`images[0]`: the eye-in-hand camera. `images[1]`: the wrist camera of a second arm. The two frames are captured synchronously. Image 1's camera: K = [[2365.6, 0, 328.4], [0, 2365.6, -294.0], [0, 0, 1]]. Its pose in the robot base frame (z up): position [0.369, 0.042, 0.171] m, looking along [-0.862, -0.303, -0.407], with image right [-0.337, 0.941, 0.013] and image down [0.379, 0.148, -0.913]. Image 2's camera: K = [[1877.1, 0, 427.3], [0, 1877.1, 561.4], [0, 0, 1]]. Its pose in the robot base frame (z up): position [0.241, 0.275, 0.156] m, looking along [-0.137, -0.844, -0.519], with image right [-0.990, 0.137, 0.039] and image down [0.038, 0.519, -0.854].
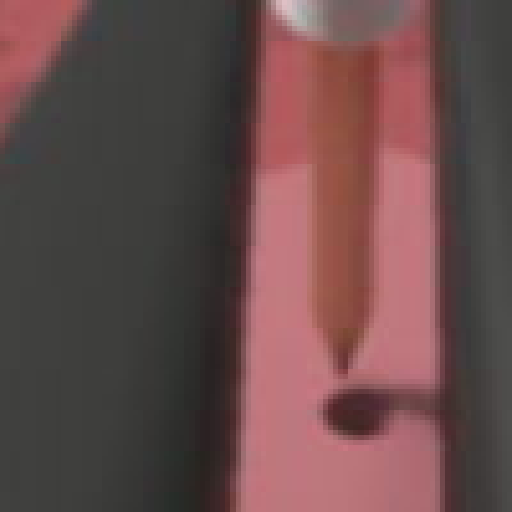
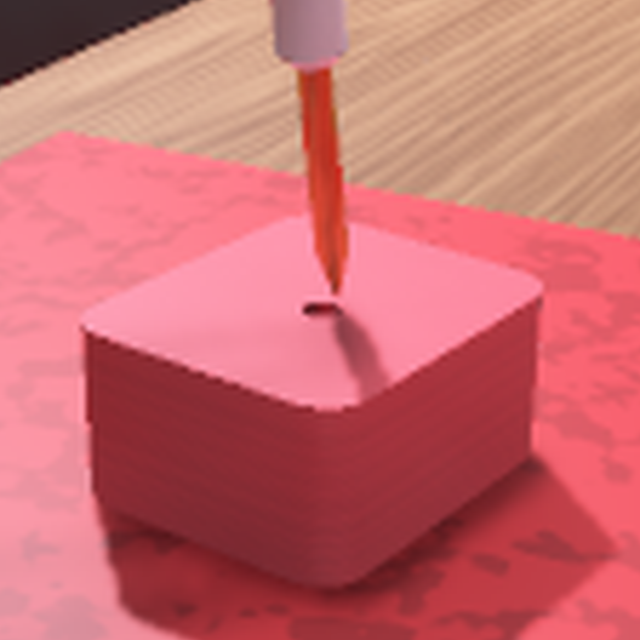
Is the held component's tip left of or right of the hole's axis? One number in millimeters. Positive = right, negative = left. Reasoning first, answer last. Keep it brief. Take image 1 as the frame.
Leading end at [341, 376], hole at [359, 413]
Gap along the axis ≈ 1.1 mm
Pushed straight in, it lands at [341, 386]
Its miss has a component of 18.4 px left
Scale that way ≈ 11.42 px/mm
Offset = 18.4 / 11.42 = 1.6 mm
Answer: -1.6
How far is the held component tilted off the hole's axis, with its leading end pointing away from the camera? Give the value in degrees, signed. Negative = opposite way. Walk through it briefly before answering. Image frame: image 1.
If it were straight, the held component would be seen about 50° from end-on
It's seen about 44° from end-on
Its back end leans 50 - 44 = 6° toward the camera, so its leading end points away from the camera
Answer: 6
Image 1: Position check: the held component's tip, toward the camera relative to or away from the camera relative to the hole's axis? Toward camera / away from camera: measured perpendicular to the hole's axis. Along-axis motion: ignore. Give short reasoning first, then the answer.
Image 1: leading end at [341, 376], hole at [359, 413]
Image 2: leading end at [337, 296], hole at [321, 309]
Let g be the gap along the axis, d the offset away from image 1's camera, and s the offset to the right in image 1
s ≈ -1.6 mm
In image 1 it looks 3.1 mm out along the axis: 0.76 g + 0.65 d = 3.1
In image 2 it looks 2.5 mm across the axis (right is positive): 0.92 d + 0.4 s = 2.5
Solving: g = 1.2 mm, d = 3.4 mm
Answer: away
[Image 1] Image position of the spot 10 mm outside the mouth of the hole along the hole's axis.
[361, 320]
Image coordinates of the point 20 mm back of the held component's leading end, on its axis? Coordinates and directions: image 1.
[344, 205]
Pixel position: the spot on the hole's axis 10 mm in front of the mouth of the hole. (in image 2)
[322, 252]
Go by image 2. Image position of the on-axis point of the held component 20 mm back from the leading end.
[325, 183]
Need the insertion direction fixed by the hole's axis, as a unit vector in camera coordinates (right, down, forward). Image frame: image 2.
[-0.04, 0.85, 0.52]
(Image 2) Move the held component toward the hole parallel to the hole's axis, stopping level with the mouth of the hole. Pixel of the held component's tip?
[336, 303]
